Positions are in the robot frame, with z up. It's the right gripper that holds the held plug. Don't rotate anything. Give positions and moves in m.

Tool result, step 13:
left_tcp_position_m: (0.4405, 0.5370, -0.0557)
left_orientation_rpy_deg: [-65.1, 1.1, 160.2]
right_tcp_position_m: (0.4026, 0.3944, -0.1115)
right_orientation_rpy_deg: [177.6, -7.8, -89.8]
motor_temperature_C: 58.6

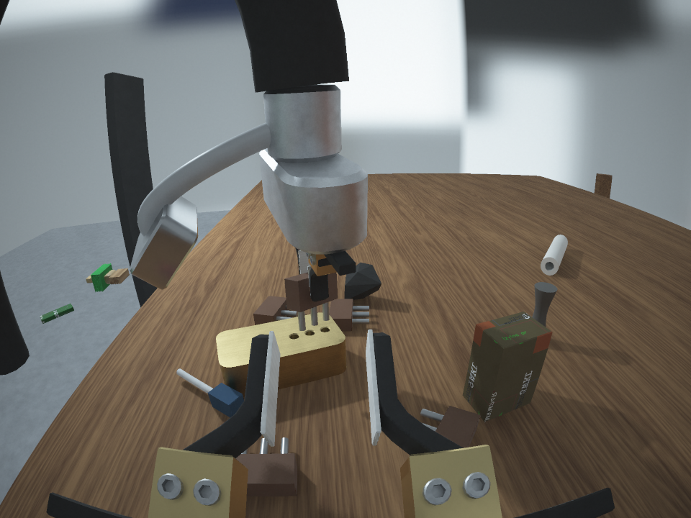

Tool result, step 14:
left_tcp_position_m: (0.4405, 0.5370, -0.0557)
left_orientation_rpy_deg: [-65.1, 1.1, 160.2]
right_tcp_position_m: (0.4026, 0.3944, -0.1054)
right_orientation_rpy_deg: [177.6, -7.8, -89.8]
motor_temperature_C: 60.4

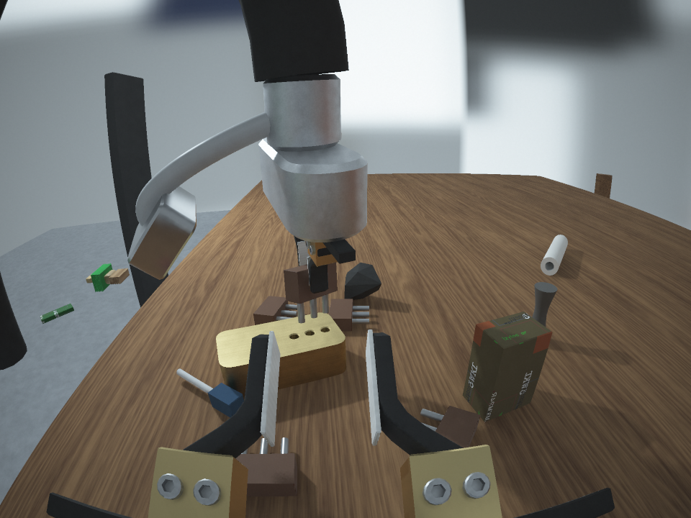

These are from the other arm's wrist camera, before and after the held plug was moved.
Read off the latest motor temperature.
60.4 C
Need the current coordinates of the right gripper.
(0.4026, 0.3944, -0.1054)
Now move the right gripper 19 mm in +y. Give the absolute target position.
(0.4026, 0.4134, -0.1054)
